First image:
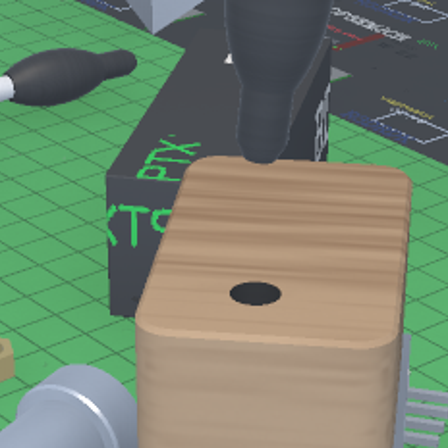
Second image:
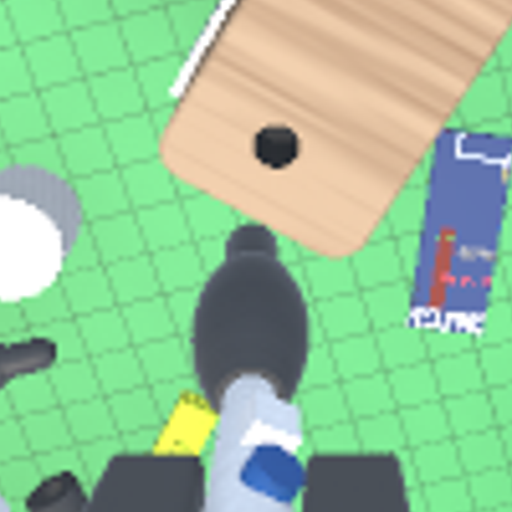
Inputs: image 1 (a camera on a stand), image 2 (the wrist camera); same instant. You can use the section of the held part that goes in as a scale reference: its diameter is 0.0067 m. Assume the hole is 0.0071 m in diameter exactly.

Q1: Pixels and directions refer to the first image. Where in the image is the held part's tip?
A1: (259, 157)
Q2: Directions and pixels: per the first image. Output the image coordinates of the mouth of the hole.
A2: (255, 293)
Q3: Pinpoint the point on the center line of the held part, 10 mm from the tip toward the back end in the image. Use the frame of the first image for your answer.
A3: (268, 83)
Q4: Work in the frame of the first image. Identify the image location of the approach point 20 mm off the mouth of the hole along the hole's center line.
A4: (257, 156)
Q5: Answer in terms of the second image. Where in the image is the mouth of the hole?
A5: (276, 146)
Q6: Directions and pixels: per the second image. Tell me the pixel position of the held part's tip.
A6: (251, 237)
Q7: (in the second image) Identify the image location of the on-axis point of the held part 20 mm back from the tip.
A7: (250, 321)
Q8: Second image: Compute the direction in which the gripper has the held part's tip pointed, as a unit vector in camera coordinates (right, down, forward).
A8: [-0.10, -0.28, 0.95]
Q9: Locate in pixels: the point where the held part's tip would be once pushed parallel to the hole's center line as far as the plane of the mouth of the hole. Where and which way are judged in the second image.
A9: (267, 168)
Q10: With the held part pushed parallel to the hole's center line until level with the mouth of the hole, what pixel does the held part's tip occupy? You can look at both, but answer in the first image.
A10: (257, 306)
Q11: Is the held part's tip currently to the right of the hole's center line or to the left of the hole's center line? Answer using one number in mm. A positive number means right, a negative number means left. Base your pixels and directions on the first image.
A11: 0.3
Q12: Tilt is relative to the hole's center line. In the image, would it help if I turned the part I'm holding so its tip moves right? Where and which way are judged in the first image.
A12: Yes
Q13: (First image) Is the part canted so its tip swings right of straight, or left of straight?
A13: Left
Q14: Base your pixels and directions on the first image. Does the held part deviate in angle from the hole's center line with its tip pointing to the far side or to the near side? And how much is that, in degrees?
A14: near side, 2°
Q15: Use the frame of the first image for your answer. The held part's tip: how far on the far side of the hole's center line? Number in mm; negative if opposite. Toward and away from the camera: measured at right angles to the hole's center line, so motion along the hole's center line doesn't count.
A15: -3.9
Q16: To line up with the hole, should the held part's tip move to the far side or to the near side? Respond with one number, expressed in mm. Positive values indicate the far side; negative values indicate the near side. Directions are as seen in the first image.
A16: 3.9
